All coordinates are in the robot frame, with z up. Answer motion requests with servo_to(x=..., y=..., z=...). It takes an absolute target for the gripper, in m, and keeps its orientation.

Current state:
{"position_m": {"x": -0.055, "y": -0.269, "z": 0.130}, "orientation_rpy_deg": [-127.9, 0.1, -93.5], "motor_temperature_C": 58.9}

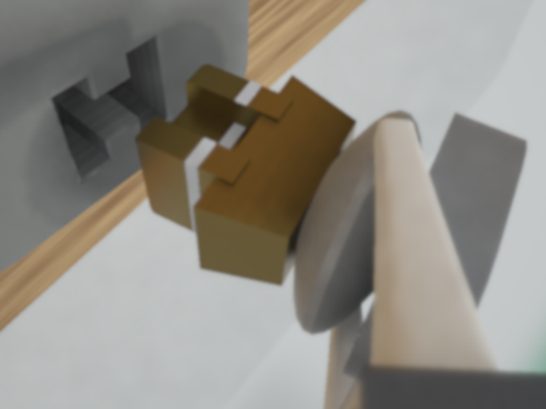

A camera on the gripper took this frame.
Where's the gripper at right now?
{"x": -0.055, "y": -0.269, "z": 0.130}
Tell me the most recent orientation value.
[-127.9, 0.1, -93.5]
